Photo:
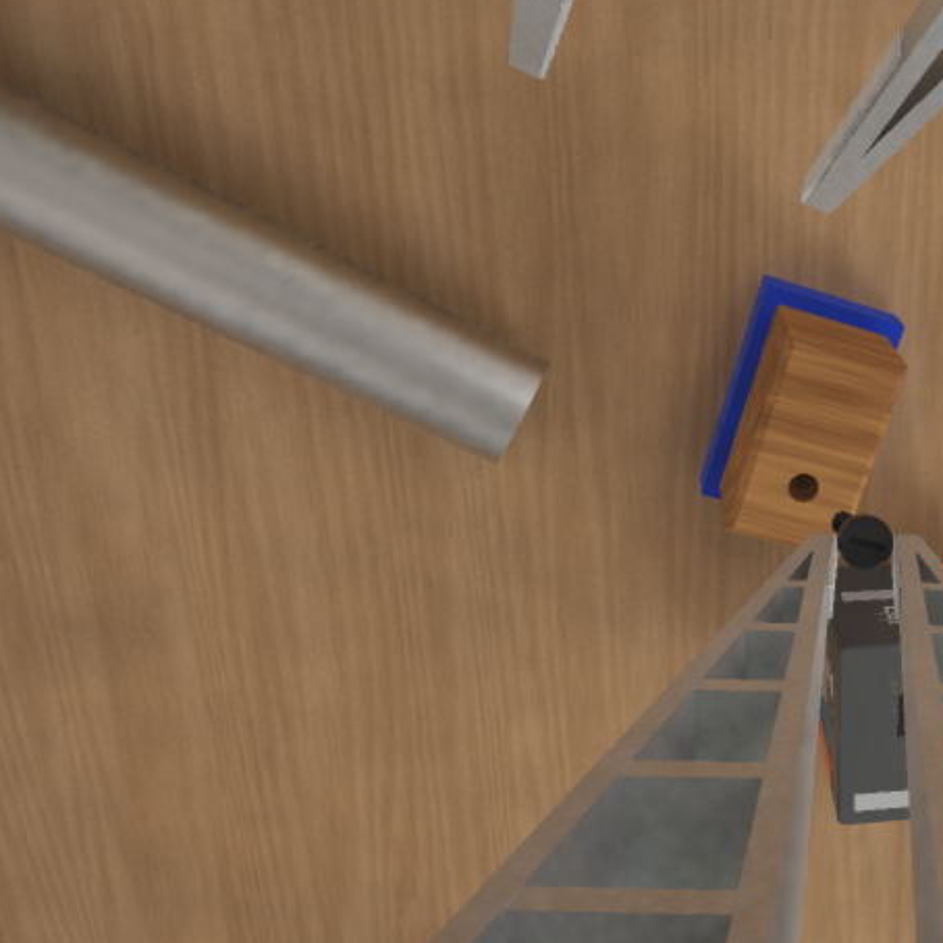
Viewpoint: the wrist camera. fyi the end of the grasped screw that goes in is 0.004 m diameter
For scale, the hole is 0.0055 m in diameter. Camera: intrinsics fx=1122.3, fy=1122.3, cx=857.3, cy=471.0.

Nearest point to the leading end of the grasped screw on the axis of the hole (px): x=817, y=536
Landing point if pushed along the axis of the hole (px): x=826, y=476
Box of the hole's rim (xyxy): [788, 473, 818, 502]
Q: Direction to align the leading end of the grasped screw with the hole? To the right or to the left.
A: Left
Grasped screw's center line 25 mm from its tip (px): x=864, y=541
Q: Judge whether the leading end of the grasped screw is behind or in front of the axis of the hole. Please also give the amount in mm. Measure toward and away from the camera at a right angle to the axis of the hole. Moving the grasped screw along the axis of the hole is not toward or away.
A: In front, 0.8 mm
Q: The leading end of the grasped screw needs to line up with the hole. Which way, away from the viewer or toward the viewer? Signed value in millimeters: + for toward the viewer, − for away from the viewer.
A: -0.8
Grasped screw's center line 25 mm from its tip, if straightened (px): x=867, y=593
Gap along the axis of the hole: 21.5 mm
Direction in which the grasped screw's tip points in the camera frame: [-0.13, -0.06, 0.99]
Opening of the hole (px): x=803, y=488
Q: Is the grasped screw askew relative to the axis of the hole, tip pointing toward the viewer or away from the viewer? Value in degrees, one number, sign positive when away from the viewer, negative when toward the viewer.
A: 17
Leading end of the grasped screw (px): x=843, y=523
